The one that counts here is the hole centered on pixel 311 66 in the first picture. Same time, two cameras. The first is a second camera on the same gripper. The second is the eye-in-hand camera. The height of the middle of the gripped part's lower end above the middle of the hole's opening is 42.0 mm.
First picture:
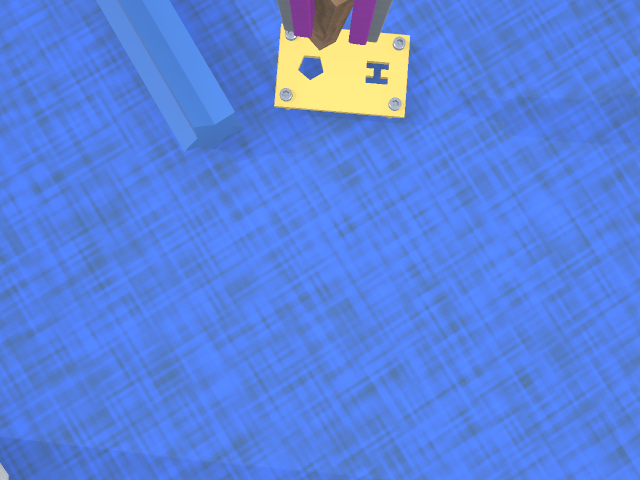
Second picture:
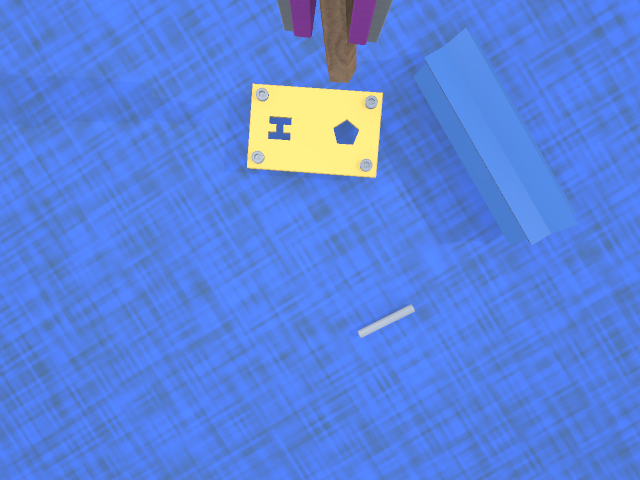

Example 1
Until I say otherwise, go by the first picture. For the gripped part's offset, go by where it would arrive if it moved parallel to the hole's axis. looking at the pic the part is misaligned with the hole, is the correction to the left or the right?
to the left
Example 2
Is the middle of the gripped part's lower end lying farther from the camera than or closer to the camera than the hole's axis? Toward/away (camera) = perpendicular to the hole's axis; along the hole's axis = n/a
closer
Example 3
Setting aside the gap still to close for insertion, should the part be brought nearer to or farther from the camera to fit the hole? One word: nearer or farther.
farther
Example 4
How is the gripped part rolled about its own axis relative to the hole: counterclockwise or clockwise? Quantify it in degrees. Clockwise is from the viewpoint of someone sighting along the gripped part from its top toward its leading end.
clockwise, 3°
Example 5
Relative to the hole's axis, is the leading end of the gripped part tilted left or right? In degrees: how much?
left, 5°
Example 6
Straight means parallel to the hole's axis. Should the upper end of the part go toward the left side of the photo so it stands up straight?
Yes
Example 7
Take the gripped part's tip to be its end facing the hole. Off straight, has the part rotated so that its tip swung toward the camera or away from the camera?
Away from the camera
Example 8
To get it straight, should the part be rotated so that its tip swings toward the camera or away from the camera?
Toward the camera
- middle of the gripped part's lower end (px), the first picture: (321, 33)
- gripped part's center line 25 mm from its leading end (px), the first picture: (331, 5)
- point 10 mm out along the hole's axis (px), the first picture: (311, 55)
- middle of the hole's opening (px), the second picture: (346, 132)
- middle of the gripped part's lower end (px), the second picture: (341, 71)
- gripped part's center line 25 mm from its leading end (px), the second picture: (337, 10)
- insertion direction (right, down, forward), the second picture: [0.02, -0.04, 1.00]
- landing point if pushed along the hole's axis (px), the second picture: (337, 110)
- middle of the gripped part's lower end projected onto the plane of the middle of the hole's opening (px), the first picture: (319, 88)
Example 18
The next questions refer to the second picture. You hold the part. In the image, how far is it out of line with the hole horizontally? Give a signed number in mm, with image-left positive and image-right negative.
+5.5 mm
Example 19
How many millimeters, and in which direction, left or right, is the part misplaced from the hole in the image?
5.5 mm, left
